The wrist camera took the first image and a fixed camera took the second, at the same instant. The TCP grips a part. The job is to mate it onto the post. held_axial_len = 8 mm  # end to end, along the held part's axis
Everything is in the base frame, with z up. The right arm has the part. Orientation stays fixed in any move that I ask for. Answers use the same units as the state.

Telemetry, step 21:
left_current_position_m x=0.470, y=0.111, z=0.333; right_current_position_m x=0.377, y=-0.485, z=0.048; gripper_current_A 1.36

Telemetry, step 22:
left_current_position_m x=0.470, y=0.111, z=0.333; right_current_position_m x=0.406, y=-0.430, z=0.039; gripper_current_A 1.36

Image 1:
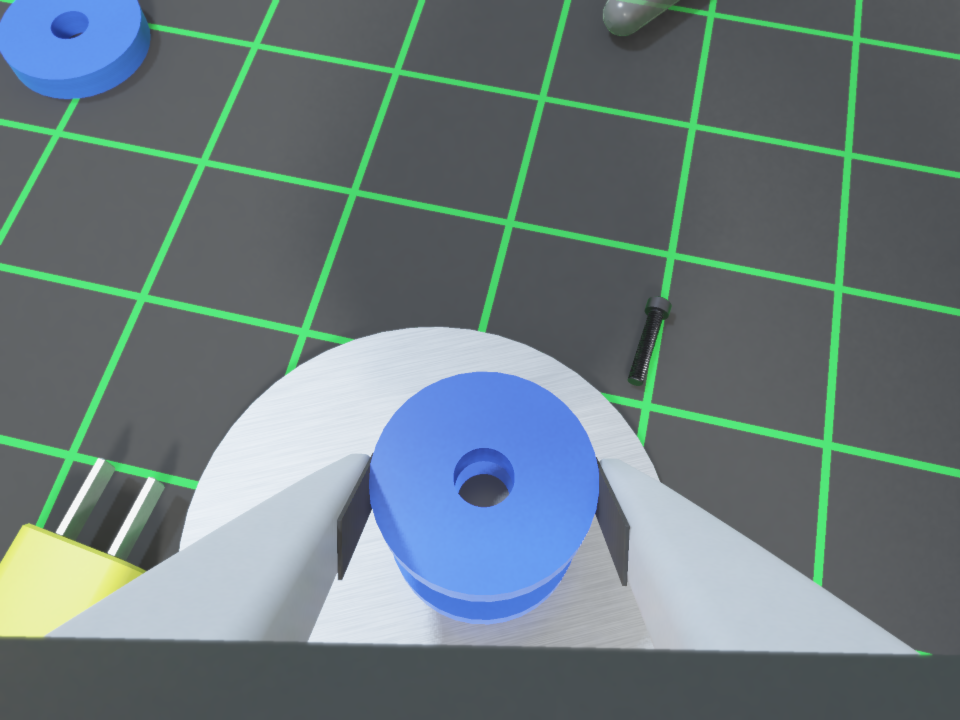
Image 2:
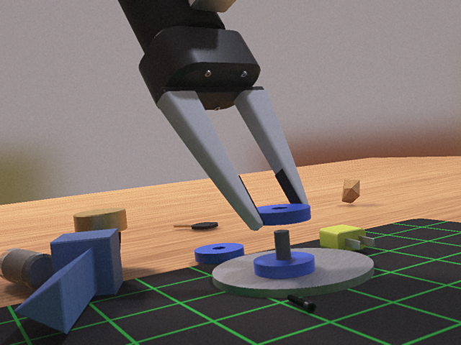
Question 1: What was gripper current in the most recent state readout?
1.36 A
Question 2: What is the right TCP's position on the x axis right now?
0.406
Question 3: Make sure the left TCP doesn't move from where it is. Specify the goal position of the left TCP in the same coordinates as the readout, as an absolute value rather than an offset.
x=0.470, y=0.111, z=0.333
